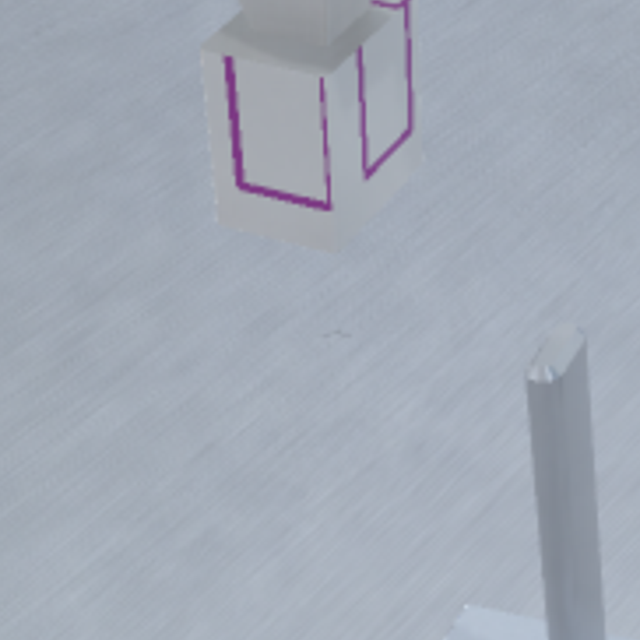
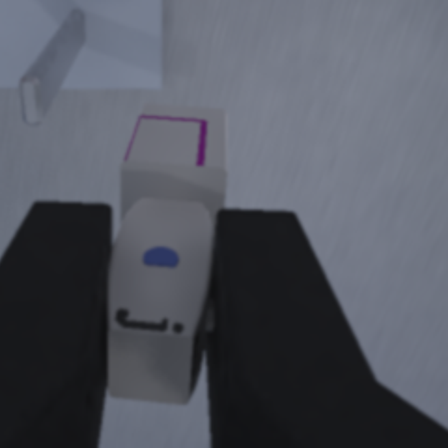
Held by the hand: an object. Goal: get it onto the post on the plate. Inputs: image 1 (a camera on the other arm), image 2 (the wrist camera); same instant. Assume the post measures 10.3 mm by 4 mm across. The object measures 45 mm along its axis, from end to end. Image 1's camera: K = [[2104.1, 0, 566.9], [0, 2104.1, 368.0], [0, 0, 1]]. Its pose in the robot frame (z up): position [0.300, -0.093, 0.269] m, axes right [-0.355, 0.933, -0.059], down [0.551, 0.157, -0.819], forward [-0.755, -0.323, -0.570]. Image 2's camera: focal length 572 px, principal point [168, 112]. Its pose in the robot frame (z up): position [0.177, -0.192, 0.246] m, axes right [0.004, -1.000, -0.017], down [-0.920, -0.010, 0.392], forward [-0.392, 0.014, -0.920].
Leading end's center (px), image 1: [322, 193]
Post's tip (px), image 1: [555, 345]
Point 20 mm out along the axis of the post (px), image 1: [542, 175]
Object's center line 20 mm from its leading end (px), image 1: [311, 23]
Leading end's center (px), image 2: [181, 160]
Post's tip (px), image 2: [29, 103]
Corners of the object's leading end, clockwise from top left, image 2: [141, 102], [227, 108], [218, 214], [139, 207]
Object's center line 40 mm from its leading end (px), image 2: [154, 331]
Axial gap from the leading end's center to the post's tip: 10 mm
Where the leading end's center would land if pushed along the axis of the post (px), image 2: [181, 135]
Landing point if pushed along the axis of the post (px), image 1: [334, 274]
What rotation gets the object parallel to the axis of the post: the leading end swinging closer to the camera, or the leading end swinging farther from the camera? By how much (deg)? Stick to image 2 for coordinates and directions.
Farther, 1.4°
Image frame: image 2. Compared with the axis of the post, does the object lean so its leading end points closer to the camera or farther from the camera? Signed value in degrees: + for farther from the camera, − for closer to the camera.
-1.4
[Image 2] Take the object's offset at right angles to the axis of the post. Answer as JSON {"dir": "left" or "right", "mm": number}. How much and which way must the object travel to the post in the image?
{"dir": "left", "mm": 29}
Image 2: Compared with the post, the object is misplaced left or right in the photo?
Right
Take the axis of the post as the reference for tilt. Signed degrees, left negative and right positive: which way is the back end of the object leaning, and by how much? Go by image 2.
-4.2°
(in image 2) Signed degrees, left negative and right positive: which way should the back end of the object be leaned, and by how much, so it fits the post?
+4.2°
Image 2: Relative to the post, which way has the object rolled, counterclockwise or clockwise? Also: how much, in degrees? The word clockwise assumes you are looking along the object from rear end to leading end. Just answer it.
Clockwise, 1.9°
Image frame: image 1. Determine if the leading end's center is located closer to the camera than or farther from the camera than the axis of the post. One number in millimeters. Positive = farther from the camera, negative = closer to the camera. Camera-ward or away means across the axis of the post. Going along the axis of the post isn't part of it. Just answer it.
18
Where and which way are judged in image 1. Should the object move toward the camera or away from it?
toward
